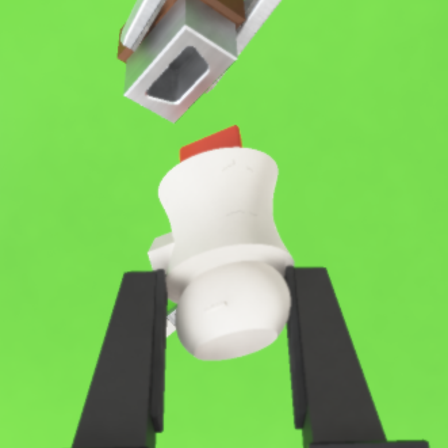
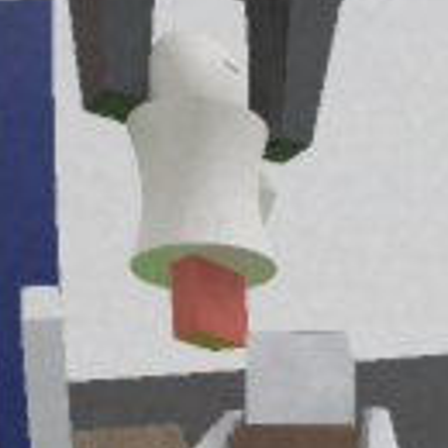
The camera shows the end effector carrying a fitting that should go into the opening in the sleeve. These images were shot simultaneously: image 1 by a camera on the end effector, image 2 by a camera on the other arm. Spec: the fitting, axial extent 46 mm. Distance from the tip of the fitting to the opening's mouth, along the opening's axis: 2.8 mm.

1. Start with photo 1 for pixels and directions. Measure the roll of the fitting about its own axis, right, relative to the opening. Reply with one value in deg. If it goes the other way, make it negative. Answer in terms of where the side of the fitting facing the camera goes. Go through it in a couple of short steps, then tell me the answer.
Across its leading end, its midline runs from [186, 154] to [241, 132]
Matched to the opening, that would run from [194, 160] to [233, 125]
So it's rolled about 24° right
Answer: +24
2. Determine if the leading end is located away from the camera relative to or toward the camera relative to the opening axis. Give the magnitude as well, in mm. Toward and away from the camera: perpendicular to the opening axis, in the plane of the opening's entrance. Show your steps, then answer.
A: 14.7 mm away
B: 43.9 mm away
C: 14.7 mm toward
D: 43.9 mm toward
Photo 1: leading end at [213, 143], opening at [179, 78]
Photo 2: leading end at [209, 341], opening at [304, 348]
Let g be the gap along the axis, d the offset away from photo 1's camera, and s the offset to the right in photo 1
s ≈ 6.6 mm
In photo 1 it looks 13.0 mm out along the axis: 0.62 g + 0.78 d - 0.03 s = 13.0
In photo 2 it looks 0.8 mm out along the axis: 0.98 g - 0.18 d + 0.11 s = 0.8
Solving: g = 2.8 mm, d = 14.7 mm
Answer: A
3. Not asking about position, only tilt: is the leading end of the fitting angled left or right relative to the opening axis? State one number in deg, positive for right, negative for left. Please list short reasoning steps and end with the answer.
Leading end at [213, 143]
30 mm back along its center line: [226, 265]
If it were straight, that would be at [217, 259]
The difference has a component of 9.6 px right
At about 5.53 px/mm, that's 9.6 / 5.53 = 1.7 mm
Its tail end leans asin(1.7 / 30) = 3° that way, so its leading end points left
Answer: -3
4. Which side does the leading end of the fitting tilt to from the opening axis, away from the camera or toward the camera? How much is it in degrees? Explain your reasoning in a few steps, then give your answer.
If it were straight, the fitting would be seen about 43° from end-on
It's seen about 48° from end-on
Its tail end leans 48 - 43 = 5° away from the camera, so its leading end points toward the camera
Answer: toward, 5 deg
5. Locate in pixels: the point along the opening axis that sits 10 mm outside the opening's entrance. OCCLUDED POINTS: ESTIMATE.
[179, 113]
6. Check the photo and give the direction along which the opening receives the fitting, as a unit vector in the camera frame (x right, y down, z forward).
[-0.04, -0.75, 0.66]
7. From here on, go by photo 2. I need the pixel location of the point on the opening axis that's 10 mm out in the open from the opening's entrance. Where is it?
[304, 275]
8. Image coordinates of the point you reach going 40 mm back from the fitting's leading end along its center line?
[196, 86]
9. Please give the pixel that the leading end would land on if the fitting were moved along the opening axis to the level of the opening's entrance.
[208, 361]
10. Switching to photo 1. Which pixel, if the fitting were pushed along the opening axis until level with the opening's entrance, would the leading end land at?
[213, 134]
